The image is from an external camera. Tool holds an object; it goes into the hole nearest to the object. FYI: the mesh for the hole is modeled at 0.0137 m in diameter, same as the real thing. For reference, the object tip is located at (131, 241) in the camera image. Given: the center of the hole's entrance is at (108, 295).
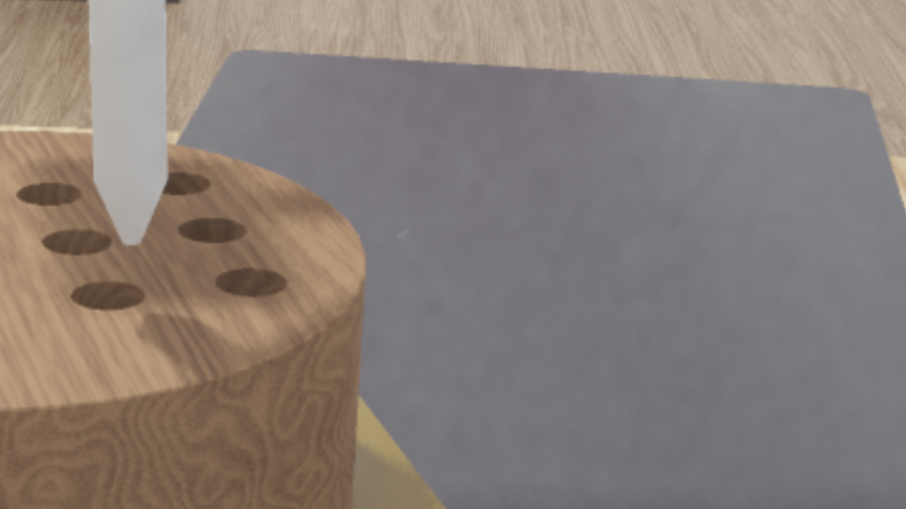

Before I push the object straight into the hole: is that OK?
Not yet. Move the object 4.3 mm to the left and 3.2 mm further from the camera. Then slide it straight in.
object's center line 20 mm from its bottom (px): (129, 133)
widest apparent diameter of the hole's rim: 74 px
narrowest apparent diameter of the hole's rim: 29 px
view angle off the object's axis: 69 degrees
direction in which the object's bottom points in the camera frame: [0.01, 0.87, 0.49]
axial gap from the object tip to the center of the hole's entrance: 11.7 mm
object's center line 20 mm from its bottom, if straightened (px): (131, 134)
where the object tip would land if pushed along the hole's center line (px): (131, 302)
